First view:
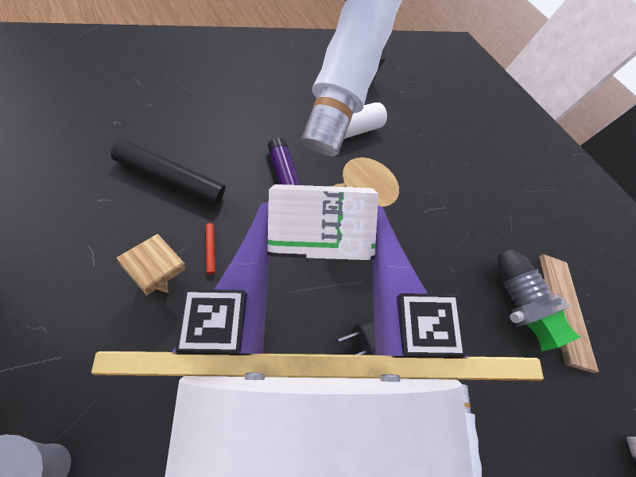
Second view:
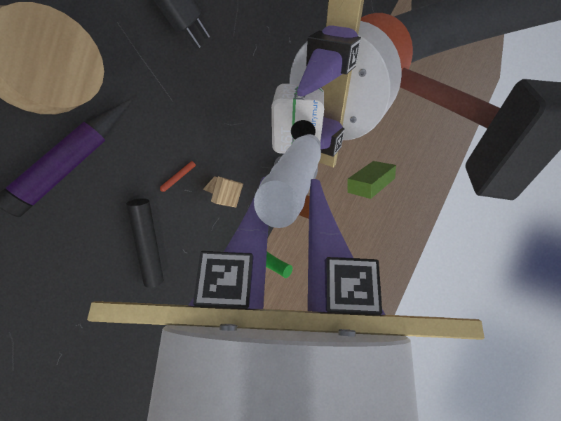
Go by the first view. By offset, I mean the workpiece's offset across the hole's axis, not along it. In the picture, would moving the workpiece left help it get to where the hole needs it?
No
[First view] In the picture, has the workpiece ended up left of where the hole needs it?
Yes
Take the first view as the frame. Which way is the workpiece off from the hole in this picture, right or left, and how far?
Left, 1 mm
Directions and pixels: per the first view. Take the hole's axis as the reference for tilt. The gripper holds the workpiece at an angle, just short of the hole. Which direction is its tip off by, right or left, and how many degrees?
Left, 18 degrees
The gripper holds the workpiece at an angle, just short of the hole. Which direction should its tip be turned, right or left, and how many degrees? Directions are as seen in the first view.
Right, 18 degrees
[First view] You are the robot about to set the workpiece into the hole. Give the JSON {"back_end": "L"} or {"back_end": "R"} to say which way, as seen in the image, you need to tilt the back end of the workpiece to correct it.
{"back_end": "L"}
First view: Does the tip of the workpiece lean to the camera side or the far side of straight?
It leans to the camera side, by 8°.
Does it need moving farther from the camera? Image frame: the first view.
Yes.
